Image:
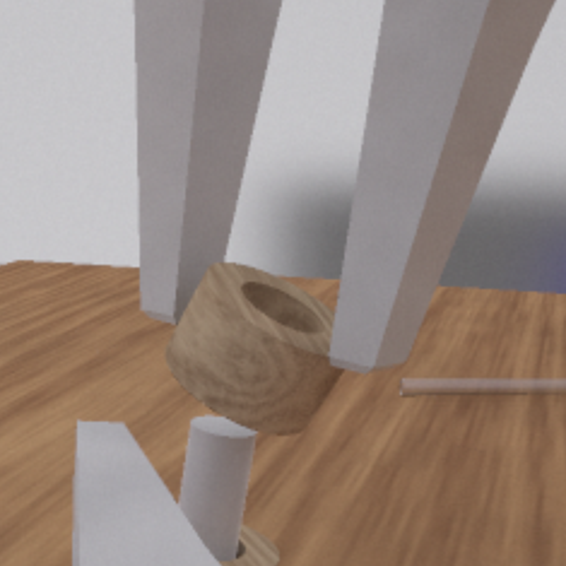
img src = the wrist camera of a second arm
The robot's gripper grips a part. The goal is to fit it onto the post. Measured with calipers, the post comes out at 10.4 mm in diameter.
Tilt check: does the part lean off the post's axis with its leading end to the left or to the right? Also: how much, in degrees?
Left, 19°
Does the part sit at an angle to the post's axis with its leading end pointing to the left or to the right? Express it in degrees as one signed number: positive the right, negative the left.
-19
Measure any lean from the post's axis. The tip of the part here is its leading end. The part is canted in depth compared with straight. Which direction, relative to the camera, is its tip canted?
Away from the camera
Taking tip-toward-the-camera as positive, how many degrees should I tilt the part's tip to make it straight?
12 degrees
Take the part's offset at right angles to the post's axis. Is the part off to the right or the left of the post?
It's off to the right.
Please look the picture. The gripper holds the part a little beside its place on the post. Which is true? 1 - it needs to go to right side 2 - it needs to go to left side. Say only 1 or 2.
2
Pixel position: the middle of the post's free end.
(223, 426)
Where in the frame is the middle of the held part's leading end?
(236, 385)
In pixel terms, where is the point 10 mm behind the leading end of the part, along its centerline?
(269, 330)
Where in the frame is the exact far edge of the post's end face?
(225, 417)
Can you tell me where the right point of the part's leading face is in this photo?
(308, 420)
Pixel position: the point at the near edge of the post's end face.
(222, 435)
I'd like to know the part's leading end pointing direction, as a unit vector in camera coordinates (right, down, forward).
[-0.39, 0.78, 0.49]
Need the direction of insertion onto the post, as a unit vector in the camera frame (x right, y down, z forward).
[-0.11, 0.95, 0.28]
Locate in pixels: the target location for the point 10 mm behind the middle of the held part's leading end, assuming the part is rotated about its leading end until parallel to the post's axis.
(247, 319)
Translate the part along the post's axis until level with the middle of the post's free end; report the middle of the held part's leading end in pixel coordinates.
(228, 435)
